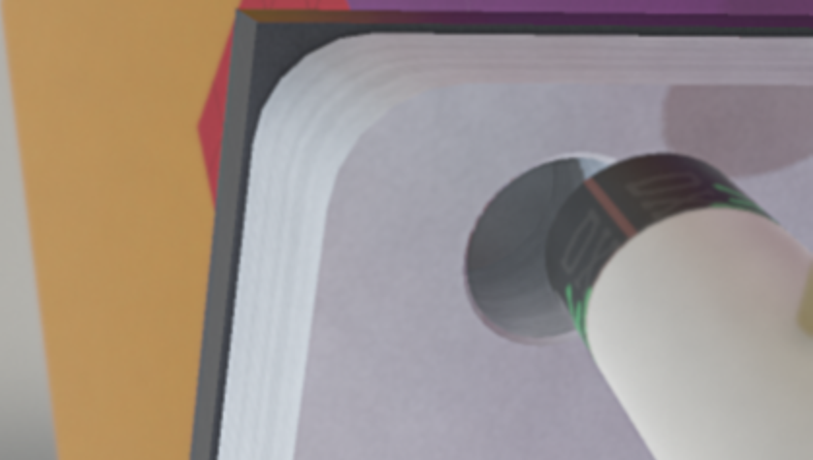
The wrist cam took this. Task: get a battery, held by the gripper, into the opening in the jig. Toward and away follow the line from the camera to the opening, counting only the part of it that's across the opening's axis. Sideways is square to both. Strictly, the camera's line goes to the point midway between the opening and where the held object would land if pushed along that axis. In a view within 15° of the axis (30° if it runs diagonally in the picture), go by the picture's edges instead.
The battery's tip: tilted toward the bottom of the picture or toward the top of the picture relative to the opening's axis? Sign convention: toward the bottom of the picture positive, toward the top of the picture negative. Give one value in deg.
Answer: -9

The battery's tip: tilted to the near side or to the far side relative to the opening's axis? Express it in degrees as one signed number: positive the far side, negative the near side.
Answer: 11

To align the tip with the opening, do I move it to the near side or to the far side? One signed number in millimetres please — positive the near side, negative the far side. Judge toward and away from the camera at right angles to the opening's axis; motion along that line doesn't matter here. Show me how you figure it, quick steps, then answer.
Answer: Tip at (644,244), opening at (561,251)
Gap along the axis ≈ 11.3 mm
Pushed straight in, it lands at (568,198)
Its miss has a component of 25.9 px to the near side
Scale that way ≈ 10.5 px/mm
Offset = 25.9 / 10.5 = 2.5 mm
So: -2.5

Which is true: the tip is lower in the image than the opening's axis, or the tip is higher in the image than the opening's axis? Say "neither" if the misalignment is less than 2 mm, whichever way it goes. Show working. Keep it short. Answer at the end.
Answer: Tip at (644,244), opening at (561,251)
Gap along the axis ≈ 11.3 mm
Pushed straight in, it lands at (568,198)
Its miss has a component of 49.2 px toward the top of the picture
Scale that way ≈ 12.89 px/mm
Offset = 49.2 / 12.89 = 3.8 mm
So: higher
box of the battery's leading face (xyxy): [543, 151, 747, 333]
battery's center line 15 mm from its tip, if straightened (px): (770,321)
